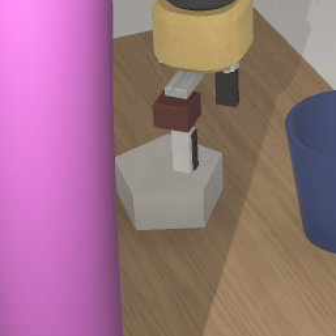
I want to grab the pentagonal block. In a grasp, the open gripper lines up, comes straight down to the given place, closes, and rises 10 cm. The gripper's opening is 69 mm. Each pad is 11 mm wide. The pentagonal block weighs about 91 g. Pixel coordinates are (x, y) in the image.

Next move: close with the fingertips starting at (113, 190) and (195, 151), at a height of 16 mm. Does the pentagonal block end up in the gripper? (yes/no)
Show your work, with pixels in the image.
Way in: clear.
The fingers overlap it by 13 mm from their tips.
Width at the pads: 58 mm
Once gripped, the pads press on it about 20° from head-on.
Weight: about 91 g
Center of mass: (169, 183), 16 mm horizontally from the middle of where it's gripped
The pads can hold that.
Answer: yes
